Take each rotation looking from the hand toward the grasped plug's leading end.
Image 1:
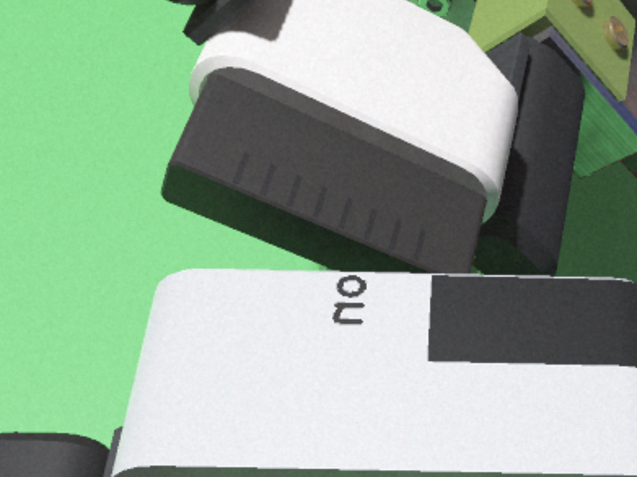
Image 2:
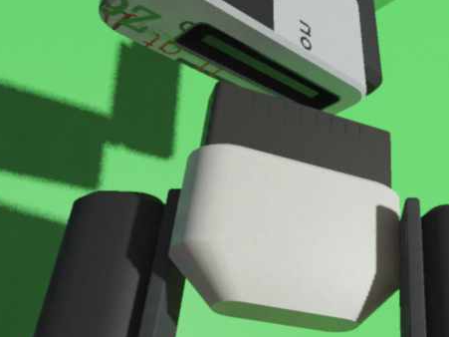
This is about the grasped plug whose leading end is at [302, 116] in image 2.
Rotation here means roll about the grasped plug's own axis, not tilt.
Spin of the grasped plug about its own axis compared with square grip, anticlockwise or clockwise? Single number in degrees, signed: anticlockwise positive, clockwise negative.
-23
